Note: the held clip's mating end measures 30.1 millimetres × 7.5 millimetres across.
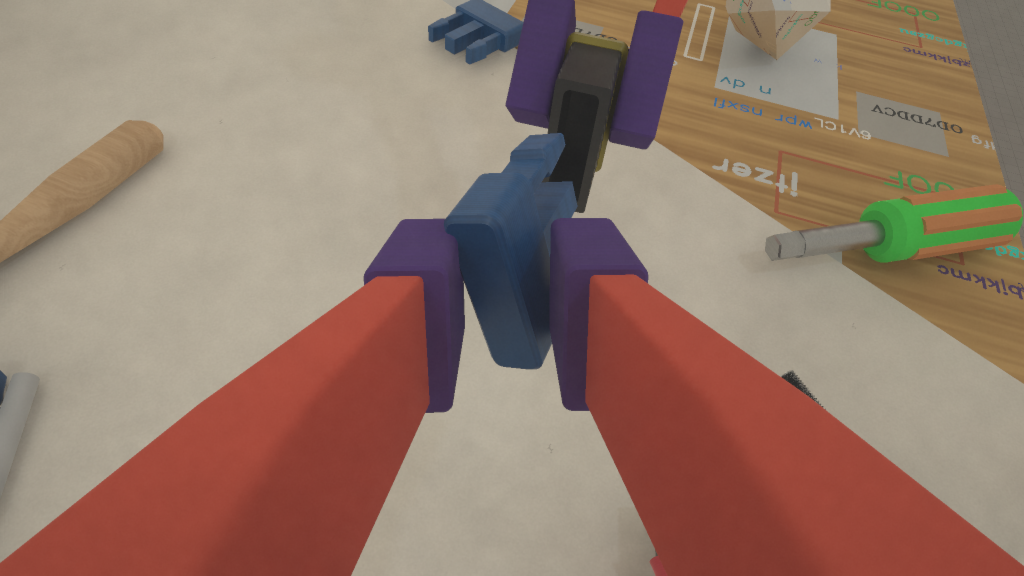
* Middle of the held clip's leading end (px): [558, 193]
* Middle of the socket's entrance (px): [571, 150]
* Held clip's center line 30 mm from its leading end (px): [506, 281]
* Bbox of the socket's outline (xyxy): [545, 88, 600, 205]
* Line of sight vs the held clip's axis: 37°
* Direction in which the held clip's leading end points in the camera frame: [0.35, -0.63, 0.70]
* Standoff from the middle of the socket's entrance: 26.8 mm
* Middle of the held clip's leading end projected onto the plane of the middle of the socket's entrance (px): [578, 131]
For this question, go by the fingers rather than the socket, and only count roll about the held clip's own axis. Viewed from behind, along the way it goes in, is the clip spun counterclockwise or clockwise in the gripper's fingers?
counterclockwise
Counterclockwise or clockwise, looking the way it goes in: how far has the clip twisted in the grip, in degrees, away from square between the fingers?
counterclockwise, 15 degrees
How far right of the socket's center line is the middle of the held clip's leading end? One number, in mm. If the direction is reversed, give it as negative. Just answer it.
0.3
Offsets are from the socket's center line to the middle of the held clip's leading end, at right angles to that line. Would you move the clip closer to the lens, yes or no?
No
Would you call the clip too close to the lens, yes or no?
Yes
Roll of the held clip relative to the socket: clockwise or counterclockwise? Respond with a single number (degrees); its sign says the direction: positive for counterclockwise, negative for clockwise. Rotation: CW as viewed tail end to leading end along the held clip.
21
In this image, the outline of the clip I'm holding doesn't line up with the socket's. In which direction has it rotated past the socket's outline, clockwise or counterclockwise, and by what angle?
Counterclockwise, 21°.
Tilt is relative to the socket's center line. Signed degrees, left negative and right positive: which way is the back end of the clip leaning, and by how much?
-8°
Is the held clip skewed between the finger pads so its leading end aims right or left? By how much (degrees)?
Right, 22°
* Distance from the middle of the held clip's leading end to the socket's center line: 5.7 mm
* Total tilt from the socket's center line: 8°
